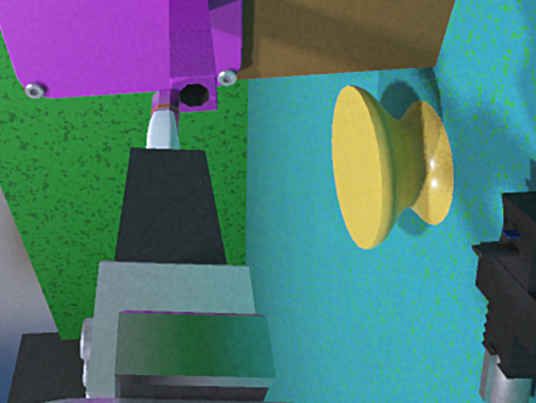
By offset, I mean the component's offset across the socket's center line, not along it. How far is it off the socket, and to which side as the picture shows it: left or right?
7 mm to the left
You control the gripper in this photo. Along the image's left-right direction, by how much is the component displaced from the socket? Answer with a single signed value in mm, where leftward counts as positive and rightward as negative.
+7 mm
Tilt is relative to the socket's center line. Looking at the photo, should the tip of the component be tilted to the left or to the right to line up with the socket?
To the left.
